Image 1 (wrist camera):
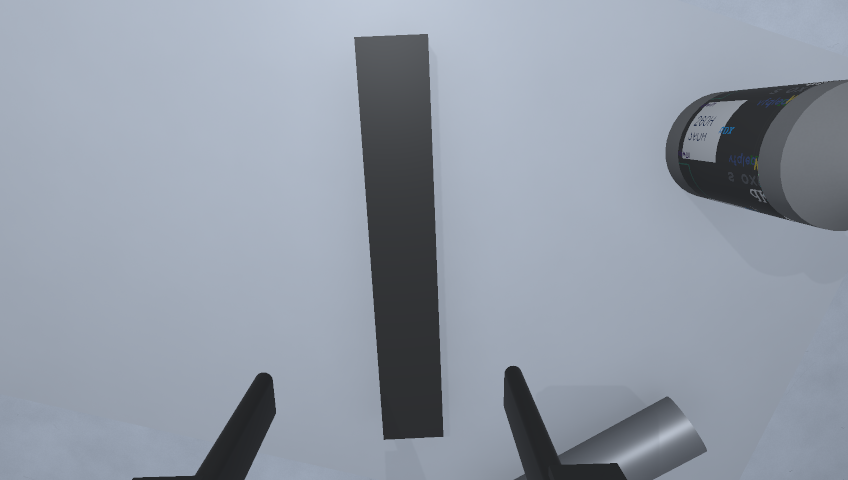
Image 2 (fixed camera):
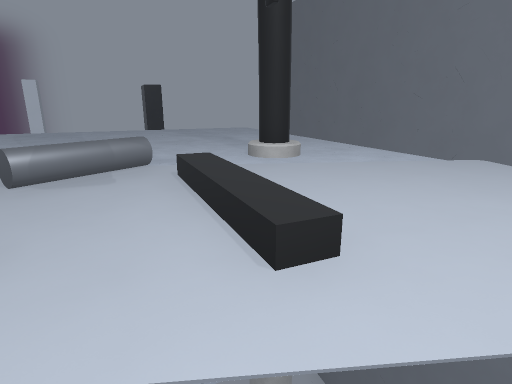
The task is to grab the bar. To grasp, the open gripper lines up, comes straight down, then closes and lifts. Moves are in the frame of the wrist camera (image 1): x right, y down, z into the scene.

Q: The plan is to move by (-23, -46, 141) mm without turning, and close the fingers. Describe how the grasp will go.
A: A finger hits the bar on the way in.
